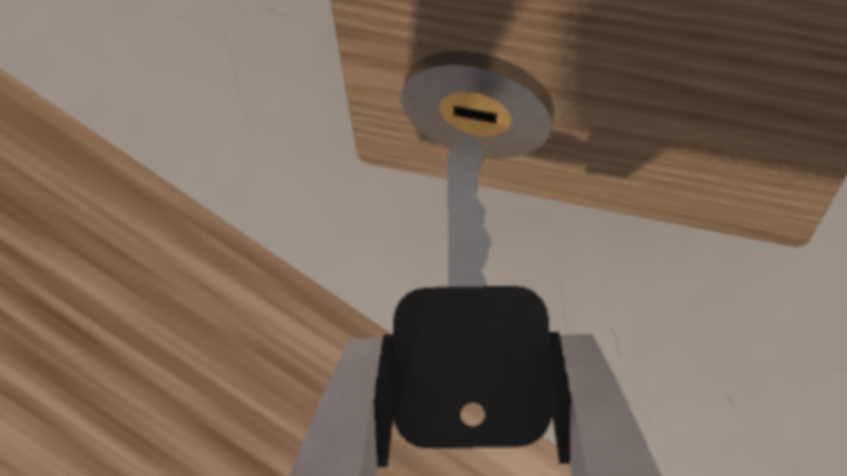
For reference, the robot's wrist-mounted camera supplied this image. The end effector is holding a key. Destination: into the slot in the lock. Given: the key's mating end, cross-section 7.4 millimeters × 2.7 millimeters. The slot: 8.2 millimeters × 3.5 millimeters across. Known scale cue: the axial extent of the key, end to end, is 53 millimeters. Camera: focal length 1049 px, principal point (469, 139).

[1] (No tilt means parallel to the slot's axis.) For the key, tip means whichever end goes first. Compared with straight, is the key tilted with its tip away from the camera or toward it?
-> It's tilted with its tip toward the camera.
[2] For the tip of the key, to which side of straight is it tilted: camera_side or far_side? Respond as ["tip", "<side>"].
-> ["tip", "camera_side"]
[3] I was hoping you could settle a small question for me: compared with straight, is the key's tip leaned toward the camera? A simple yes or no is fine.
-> Yes
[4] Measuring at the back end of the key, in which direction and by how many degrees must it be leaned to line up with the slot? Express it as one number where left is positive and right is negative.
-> +15°
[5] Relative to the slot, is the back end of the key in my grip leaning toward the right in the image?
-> Yes
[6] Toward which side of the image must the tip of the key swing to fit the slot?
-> Right
